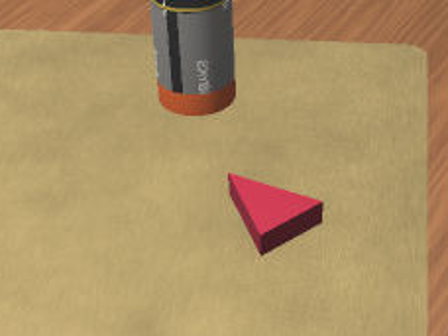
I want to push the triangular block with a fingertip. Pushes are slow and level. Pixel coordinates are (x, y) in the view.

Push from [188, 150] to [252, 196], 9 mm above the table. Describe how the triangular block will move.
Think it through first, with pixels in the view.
In the view, it goes mostly right.
The center of mass is at [270, 212].
The push's line passes through the center of mass.
Pushing right, through the center of mass, slides it with almost no turn.
Answer: It slides along with almost no turn.
